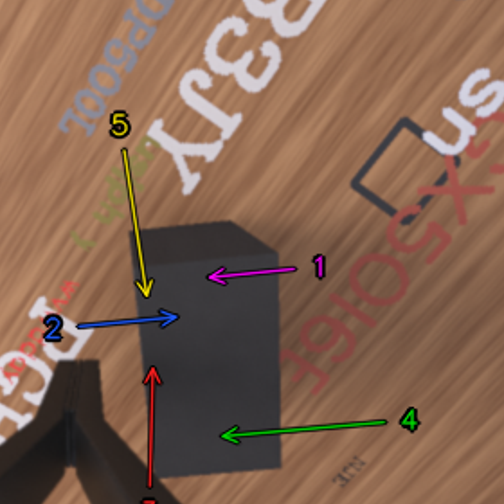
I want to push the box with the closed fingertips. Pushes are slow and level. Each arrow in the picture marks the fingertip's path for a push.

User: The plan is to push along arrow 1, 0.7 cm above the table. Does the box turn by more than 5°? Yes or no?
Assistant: Yes
